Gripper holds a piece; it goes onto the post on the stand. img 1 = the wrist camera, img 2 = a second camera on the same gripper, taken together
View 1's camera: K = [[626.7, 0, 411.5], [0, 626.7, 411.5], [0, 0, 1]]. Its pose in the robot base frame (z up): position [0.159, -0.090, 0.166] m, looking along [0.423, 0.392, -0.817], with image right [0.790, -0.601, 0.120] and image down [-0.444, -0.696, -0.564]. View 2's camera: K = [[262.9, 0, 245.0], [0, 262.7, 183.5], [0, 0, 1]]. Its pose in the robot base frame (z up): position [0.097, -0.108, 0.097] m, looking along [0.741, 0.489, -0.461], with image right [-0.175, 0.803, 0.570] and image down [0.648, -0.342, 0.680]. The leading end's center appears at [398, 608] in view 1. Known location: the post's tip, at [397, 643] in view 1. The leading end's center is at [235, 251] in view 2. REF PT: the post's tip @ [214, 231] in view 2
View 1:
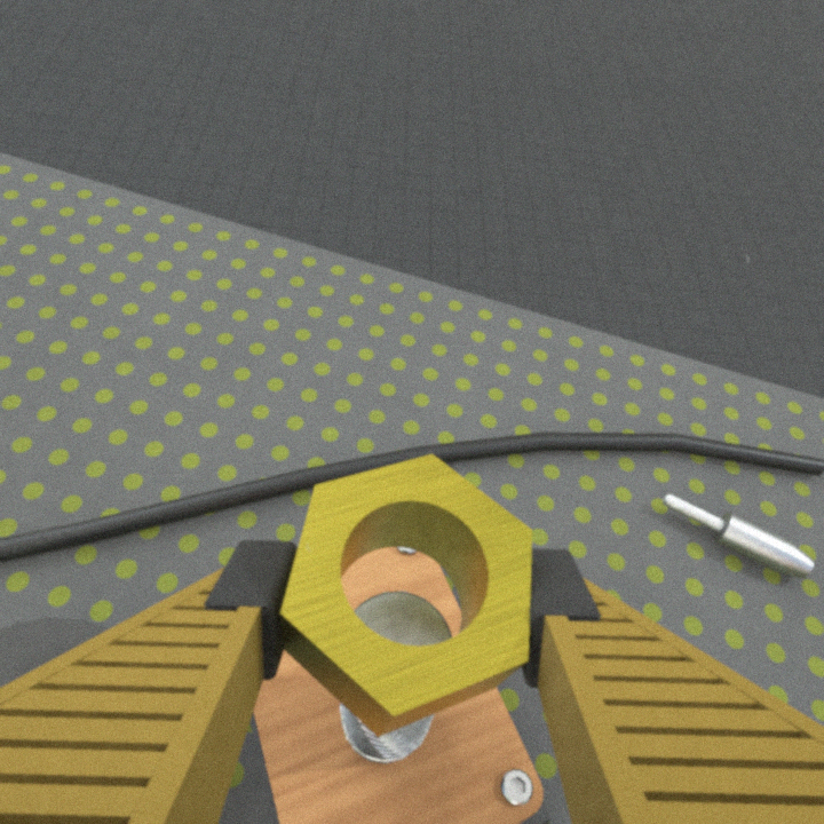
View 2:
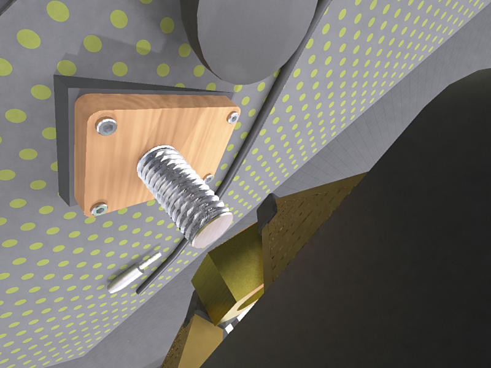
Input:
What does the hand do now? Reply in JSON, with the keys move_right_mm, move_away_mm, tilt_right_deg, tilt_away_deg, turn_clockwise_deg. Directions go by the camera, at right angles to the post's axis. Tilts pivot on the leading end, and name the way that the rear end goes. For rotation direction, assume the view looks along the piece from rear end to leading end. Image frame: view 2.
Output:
{"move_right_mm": -1.3, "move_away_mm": -1.2, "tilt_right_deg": 6, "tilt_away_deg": 2, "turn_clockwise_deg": 0}
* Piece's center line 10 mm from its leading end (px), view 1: [407, 586]
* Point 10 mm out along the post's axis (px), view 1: [401, 620]
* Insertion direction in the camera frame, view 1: [-0.08, 0.64, 0.76]
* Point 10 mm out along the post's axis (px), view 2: [230, 251]
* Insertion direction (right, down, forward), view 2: [-0.64, -0.66, 0.39]
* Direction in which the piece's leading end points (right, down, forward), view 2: [-0.55, -0.71, 0.44]
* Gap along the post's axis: 11 mm
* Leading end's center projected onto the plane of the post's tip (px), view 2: [217, 230]
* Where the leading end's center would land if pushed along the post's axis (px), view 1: [394, 633]
